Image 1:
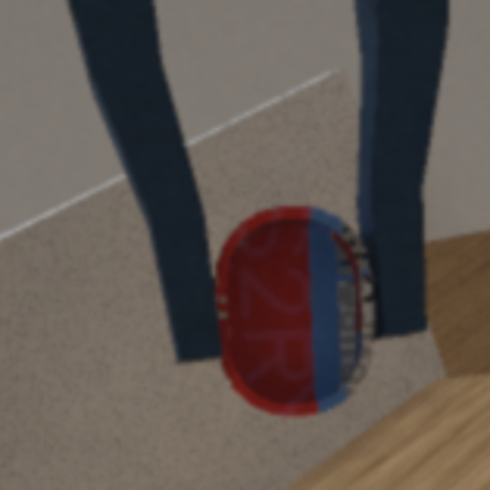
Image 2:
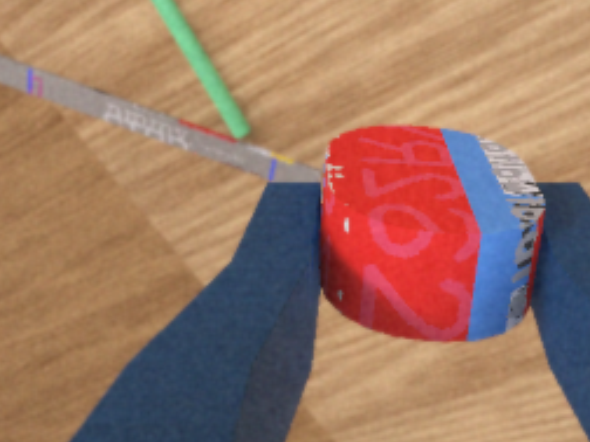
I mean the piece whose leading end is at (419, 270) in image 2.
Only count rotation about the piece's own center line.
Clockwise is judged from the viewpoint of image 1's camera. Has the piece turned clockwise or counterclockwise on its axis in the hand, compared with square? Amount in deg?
4° clockwise

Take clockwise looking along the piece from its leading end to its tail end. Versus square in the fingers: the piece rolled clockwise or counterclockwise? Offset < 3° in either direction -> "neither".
clockwise

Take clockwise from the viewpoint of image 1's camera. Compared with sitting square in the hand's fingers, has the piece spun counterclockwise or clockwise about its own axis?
clockwise

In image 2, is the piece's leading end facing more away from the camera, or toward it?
away
